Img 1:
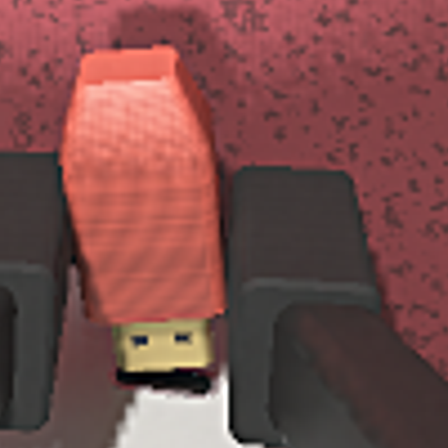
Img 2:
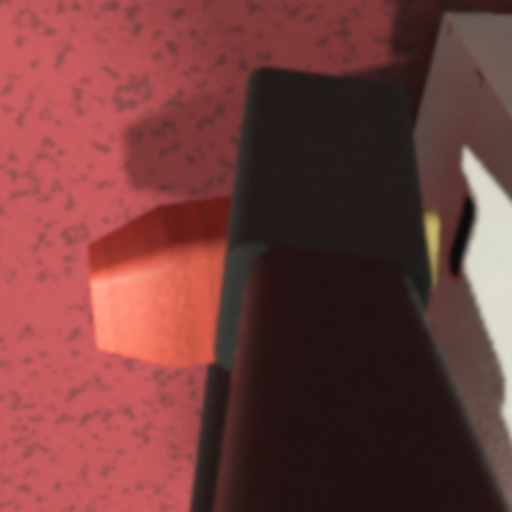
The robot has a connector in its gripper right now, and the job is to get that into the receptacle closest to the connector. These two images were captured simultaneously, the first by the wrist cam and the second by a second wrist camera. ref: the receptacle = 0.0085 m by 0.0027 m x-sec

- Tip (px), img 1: [165, 362]
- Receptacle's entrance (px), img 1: [164, 379]
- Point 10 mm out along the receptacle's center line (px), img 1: [170, 287]
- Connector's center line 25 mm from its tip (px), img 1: [133, 107]
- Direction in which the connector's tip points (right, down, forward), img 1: [0.12, 0.87, 0.49]
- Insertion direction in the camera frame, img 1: [-0.03, 0.85, 0.53]
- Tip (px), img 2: [434, 247]
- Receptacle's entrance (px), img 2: [462, 236]
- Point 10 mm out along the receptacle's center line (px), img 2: [354, 240]
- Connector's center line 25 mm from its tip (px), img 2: [140, 289]
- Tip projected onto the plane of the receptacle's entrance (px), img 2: [467, 245]
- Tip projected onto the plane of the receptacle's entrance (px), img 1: [163, 390]
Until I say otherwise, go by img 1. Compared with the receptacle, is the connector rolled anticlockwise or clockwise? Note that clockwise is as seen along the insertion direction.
Anticlockwise
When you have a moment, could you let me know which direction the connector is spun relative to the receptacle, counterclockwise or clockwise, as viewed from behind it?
Counterclockwise
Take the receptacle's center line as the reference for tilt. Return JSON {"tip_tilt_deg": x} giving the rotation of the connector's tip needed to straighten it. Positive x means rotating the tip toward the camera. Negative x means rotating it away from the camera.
{"tip_tilt_deg": -2}
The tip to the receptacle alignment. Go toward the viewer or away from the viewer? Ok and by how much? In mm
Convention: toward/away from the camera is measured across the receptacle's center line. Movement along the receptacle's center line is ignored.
Away, 1.3 mm
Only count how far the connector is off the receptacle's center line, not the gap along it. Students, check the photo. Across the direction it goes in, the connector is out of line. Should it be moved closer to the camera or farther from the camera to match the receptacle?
Farther
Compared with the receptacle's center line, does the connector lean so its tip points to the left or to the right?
Right
